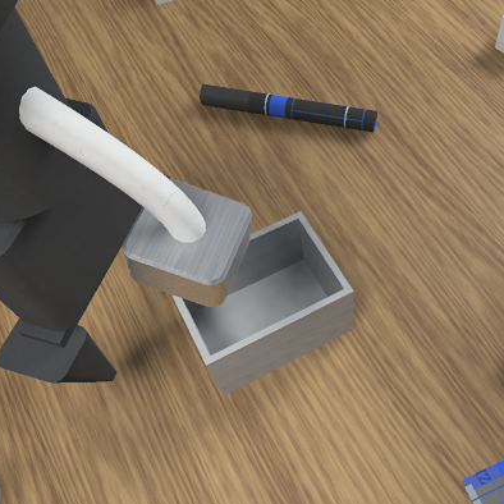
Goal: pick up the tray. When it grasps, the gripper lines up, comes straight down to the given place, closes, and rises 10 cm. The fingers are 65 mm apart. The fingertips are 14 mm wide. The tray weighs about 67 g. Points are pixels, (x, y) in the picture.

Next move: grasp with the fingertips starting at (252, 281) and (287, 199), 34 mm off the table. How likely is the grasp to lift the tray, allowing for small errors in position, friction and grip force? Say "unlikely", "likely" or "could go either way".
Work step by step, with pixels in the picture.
Way in: clear.
The fingers overlap it by 16 mm from their tips.
Width at the pads: 21 mm
Once gripped, the pads press on it head-on.
Weight: about 67 g
Center of mass: (263, 306), 36 mm horizontally from the middle of where it's gripped
The pads can hold that.
Answer: likely
